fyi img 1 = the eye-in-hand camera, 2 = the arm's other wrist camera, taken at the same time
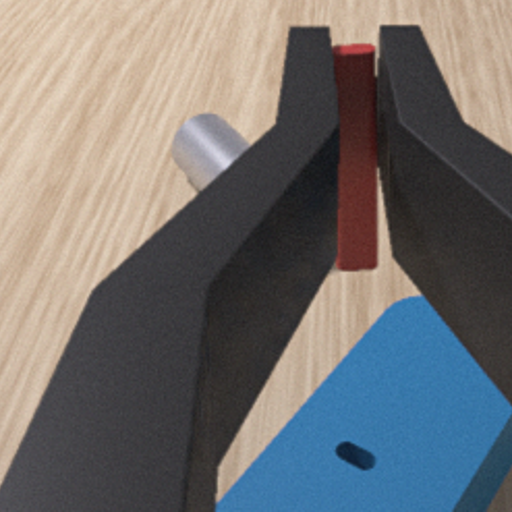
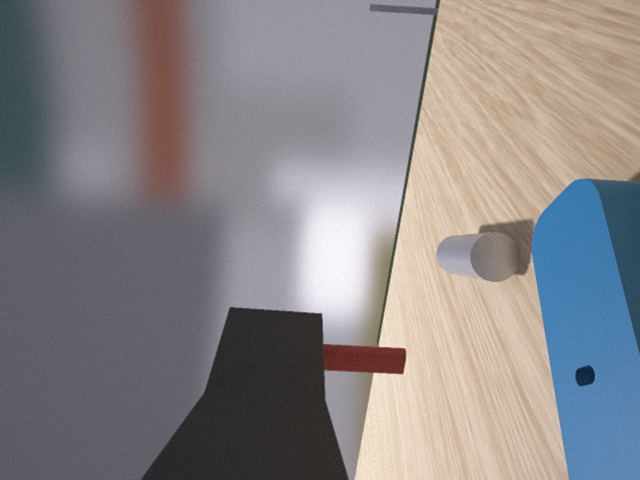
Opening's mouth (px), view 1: (355, 455)
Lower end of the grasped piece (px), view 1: (357, 265)
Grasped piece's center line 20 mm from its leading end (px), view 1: (354, 163)
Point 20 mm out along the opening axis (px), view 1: (354, 372)
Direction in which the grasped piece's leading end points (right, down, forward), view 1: [0.04, 0.91, 0.41]
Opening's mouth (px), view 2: (584, 376)
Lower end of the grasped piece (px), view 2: (404, 361)
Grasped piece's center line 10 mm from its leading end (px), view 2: (362, 359)
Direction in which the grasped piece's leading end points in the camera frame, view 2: [1.00, 0.05, 0.00]
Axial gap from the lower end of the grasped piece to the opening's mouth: 42.8 mm
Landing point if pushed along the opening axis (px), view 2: (584, 372)
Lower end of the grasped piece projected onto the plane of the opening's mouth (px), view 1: (358, 452)

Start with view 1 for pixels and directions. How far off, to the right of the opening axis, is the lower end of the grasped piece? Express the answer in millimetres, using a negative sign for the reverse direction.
+0.6

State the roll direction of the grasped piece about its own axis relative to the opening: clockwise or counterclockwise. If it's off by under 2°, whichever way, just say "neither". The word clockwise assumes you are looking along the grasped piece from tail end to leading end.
Counterclockwise

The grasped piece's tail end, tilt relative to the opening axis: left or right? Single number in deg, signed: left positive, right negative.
+1

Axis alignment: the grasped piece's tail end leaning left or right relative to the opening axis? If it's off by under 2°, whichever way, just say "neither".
neither
